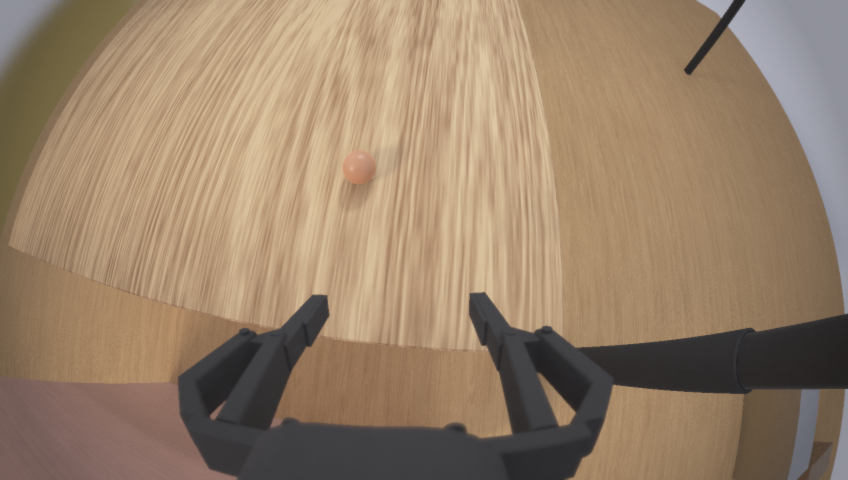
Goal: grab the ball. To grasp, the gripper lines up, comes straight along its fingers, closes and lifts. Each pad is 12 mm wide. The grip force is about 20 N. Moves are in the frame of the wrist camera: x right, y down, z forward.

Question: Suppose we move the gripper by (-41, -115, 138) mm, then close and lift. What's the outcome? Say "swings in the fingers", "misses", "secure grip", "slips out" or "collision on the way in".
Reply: secure grip
